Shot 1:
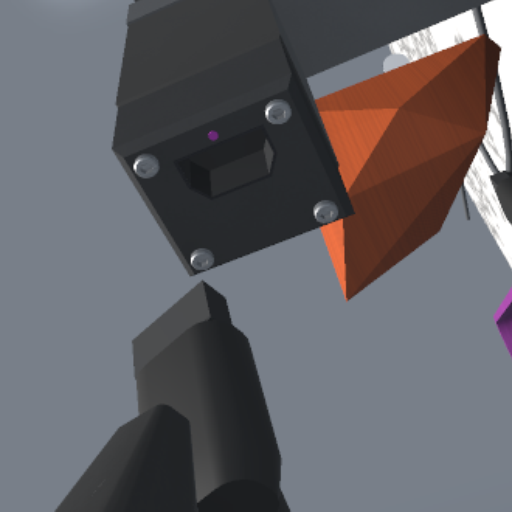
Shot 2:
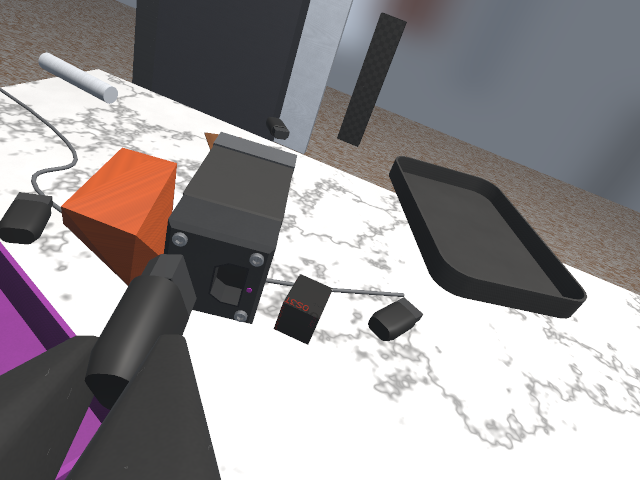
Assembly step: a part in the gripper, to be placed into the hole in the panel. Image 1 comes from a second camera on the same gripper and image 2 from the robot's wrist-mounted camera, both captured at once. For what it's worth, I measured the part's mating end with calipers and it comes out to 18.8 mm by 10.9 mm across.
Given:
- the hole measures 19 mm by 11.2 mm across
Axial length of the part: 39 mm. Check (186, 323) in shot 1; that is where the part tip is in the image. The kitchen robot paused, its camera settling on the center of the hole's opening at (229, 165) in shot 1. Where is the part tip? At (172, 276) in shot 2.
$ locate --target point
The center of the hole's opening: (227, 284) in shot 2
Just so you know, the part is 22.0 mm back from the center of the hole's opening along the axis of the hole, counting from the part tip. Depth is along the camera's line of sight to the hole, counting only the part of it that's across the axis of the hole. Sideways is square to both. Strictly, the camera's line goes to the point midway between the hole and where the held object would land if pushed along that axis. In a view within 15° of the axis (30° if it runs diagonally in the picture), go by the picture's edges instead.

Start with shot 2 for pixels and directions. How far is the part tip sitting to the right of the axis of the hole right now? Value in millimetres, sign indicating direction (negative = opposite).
-18
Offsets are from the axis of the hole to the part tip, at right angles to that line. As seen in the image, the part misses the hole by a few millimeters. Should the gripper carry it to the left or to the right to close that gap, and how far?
To the right, 18 mm
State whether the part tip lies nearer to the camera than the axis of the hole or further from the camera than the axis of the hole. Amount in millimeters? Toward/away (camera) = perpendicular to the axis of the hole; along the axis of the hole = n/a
nearer, 15 mm
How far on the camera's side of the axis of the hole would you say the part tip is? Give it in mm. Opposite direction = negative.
15
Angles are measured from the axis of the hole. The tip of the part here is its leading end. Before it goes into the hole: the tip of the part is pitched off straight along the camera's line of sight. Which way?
Toward the lens
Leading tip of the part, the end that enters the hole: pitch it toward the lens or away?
Away
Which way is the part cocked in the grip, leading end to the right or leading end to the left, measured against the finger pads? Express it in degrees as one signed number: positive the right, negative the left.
4
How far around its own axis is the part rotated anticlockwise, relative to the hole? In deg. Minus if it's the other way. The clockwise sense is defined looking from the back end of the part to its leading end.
18
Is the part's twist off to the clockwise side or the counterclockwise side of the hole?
counterclockwise
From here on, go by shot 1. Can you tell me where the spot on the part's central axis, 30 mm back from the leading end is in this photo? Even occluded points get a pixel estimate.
(210, 465)
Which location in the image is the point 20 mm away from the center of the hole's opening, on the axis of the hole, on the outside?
(237, 227)
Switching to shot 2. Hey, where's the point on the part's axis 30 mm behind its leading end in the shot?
(132, 361)
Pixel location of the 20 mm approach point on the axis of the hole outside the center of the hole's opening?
(214, 322)
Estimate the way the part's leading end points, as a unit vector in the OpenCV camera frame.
[0.07, -0.65, 0.76]
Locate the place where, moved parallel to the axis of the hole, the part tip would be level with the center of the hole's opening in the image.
(193, 236)
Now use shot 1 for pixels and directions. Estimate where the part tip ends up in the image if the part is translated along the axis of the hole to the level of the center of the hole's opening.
(184, 247)
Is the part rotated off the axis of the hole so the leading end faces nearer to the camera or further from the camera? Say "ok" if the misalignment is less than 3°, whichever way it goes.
ok
